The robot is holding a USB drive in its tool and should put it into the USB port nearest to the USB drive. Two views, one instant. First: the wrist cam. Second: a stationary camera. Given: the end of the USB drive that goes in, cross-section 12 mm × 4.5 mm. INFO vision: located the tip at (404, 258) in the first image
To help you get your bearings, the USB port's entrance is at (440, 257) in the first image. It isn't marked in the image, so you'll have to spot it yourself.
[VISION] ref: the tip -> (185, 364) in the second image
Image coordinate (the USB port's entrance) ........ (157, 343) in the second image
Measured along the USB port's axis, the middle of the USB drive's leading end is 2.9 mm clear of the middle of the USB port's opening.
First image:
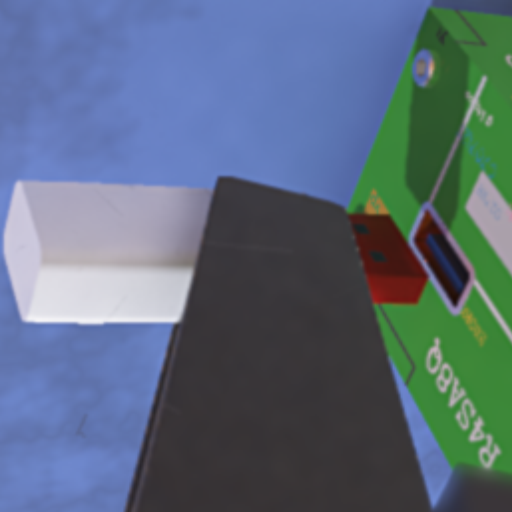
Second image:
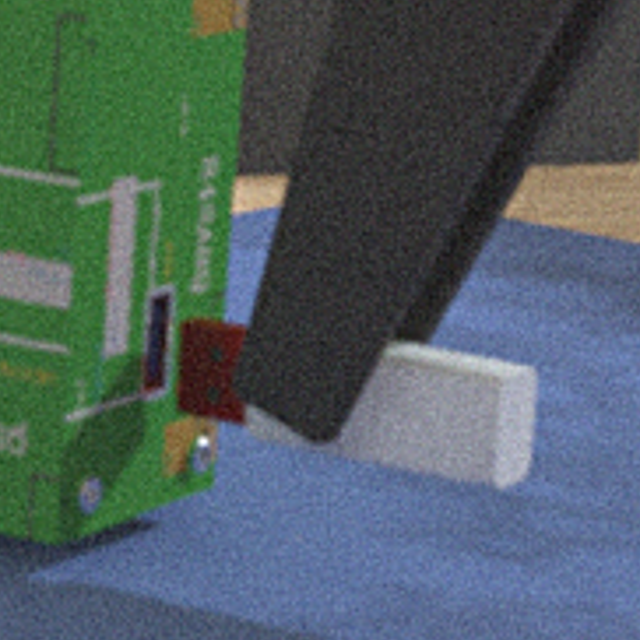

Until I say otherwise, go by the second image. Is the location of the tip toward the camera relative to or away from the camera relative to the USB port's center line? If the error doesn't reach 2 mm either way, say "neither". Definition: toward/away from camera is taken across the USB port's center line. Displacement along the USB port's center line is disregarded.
away

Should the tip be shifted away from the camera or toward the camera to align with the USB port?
toward

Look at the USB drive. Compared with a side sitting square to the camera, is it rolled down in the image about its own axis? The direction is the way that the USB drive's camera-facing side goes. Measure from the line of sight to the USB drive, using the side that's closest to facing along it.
yes

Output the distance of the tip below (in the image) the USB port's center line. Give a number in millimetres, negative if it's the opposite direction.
1.9

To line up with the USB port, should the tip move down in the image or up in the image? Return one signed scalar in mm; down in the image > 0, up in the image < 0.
-1.9

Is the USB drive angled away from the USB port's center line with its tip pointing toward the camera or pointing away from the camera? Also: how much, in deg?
0.0 degrees

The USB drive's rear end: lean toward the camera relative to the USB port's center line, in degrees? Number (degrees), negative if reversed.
0.0
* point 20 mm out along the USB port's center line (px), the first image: (289, 253)
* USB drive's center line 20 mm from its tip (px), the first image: (253, 255)
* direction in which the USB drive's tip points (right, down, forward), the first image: [0.90, 0.05, 0.43]
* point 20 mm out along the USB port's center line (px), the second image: (295, 369)
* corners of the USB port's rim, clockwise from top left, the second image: (150, 296), (171, 291), (165, 389), (143, 395)
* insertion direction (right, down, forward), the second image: [-0.86, -0.18, 0.48]
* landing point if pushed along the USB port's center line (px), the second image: (166, 360)
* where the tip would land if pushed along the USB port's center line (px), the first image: (425, 259)

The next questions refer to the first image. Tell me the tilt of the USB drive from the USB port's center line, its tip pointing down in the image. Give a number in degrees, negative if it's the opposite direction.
0.0

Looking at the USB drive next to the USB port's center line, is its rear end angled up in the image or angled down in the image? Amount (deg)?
0.0 degrees
